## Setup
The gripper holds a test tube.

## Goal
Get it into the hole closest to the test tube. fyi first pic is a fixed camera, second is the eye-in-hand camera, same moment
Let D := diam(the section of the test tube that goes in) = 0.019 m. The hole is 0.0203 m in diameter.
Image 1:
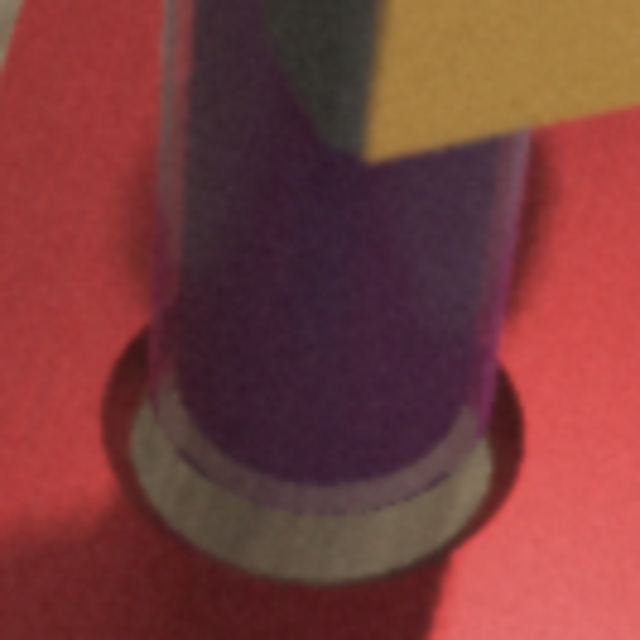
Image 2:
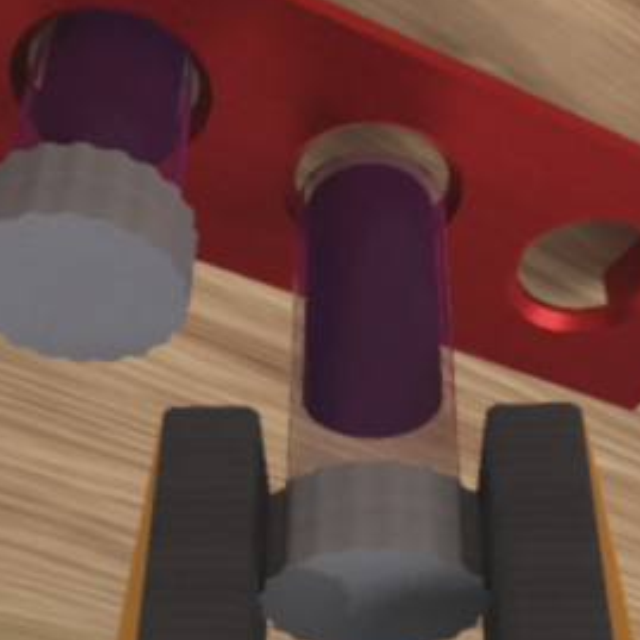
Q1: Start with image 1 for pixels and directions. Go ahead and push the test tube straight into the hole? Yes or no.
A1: Yes. It's lined up and straight, so guide it straight in.
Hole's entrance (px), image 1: (313, 422)
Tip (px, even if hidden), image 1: (318, 397)
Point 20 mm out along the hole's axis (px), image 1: (337, 166)
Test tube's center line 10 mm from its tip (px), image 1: (330, 272)
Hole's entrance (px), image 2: (372, 192)
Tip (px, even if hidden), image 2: (370, 200)
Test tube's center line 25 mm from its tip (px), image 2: (372, 351)
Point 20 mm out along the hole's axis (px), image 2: (373, 308)
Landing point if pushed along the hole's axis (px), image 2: (370, 190)
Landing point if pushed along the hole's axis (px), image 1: (316, 418)

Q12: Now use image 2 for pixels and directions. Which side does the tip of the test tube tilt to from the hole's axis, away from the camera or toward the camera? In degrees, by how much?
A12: 0°
